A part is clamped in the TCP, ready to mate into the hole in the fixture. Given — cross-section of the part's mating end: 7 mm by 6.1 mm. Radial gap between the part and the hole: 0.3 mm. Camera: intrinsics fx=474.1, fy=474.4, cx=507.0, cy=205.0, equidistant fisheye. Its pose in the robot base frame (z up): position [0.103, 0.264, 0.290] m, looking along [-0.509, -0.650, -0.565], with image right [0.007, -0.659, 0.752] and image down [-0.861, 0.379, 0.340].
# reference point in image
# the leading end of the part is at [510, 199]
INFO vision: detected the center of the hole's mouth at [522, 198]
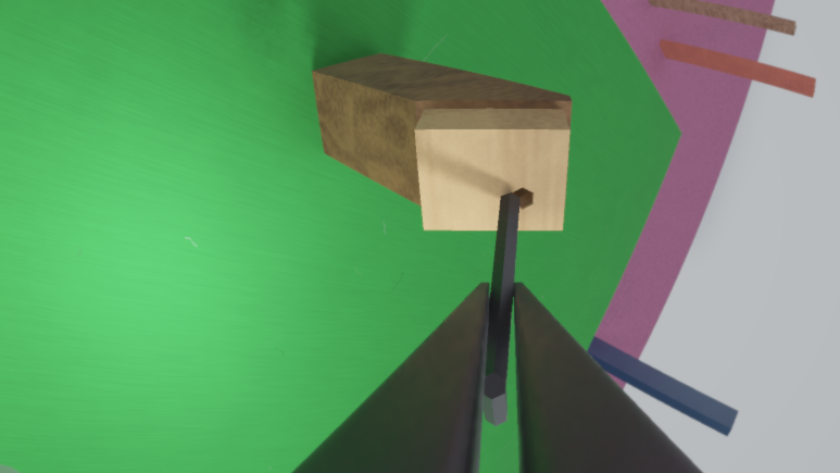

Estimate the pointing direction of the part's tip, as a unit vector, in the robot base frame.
[0.31, -0.76, -0.57]
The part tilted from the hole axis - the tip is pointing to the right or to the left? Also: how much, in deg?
5° right
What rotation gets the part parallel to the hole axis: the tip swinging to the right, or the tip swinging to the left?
Left
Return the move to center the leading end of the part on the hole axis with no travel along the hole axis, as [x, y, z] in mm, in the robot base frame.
[-1.2, -2.6, 2.9]
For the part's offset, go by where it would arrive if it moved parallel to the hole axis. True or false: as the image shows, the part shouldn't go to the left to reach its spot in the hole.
True
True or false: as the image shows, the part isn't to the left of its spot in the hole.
False
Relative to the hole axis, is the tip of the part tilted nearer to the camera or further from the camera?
Nearer
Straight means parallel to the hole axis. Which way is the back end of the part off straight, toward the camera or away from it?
Away from the camera, by 18°.
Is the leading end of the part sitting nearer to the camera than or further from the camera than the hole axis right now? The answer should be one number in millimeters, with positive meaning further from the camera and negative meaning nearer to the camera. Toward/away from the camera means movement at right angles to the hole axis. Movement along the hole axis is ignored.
-1.4
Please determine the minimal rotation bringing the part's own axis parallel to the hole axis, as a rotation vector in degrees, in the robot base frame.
[4, 12, -14]
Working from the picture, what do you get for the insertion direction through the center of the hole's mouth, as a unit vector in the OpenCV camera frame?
[0.00, -0.51, 0.86]
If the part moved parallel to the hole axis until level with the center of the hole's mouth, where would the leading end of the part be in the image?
[510, 195]
